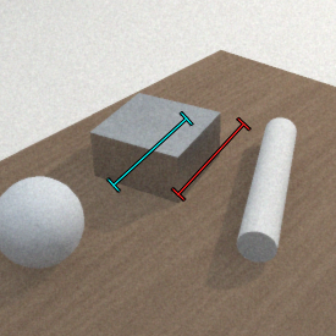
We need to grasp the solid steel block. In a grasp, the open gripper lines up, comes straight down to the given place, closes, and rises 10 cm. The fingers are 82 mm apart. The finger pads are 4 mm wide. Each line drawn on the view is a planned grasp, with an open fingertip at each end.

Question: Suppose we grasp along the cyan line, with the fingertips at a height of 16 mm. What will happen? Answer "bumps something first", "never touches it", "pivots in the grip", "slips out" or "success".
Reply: success
